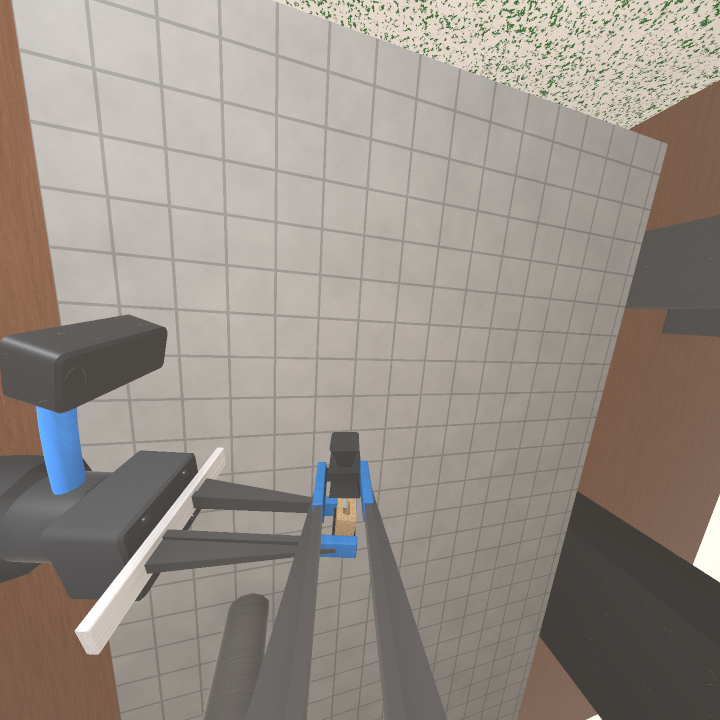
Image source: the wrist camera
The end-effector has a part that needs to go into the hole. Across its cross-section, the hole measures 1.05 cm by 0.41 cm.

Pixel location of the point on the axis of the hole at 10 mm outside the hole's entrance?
(348, 495)

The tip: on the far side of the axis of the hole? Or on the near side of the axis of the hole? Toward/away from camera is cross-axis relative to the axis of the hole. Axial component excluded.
Near side

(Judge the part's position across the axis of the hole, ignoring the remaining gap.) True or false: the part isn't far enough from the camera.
True

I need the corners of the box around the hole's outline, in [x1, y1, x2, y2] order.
[343, 499, 350, 514]

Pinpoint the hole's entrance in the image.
(346, 506)

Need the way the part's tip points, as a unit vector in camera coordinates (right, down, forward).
[0.00, 0.96, 0.28]

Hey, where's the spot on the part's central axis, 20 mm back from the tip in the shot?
(345, 475)

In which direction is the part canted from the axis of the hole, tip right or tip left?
Right

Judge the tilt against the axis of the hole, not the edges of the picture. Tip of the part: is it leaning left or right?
Right.

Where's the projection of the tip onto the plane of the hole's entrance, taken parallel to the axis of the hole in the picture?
(343, 513)

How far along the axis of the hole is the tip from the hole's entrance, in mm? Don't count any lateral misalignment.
9.7 mm

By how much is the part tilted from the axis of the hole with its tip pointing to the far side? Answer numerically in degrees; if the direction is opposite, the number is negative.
-2

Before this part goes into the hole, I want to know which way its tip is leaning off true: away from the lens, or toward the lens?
Toward the lens

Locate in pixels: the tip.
(345, 501)

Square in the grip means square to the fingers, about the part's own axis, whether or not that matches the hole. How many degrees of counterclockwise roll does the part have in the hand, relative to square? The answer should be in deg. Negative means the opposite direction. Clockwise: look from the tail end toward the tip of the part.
-3
